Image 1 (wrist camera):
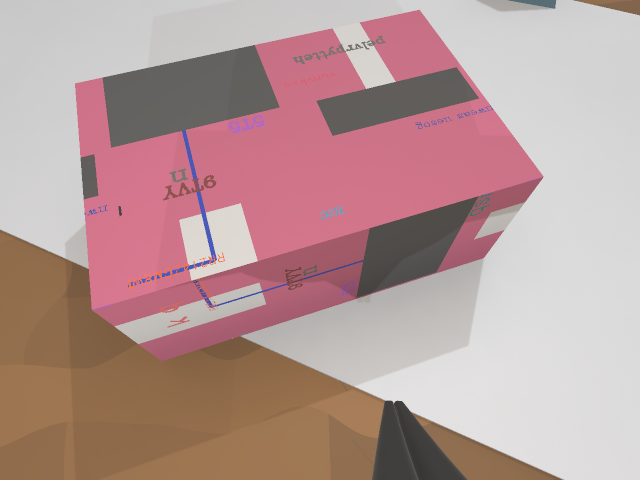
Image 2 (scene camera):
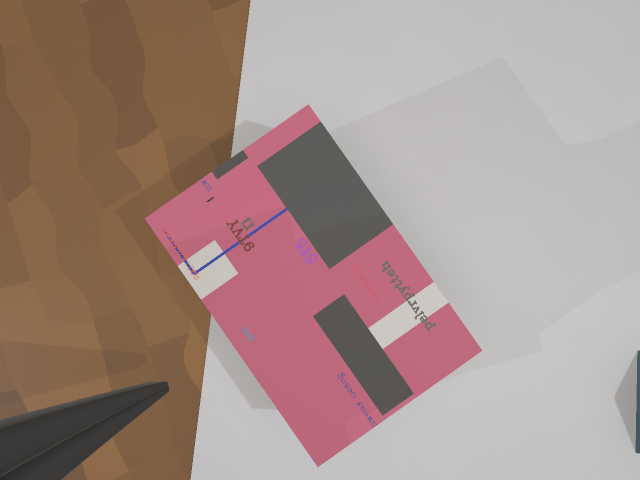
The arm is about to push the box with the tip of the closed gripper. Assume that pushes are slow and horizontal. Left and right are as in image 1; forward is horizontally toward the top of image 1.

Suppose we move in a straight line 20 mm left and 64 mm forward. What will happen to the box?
It slides along with almost no turn.

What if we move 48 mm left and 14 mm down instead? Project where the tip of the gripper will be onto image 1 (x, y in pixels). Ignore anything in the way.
[223, 431]

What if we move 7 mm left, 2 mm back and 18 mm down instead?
[359, 440]
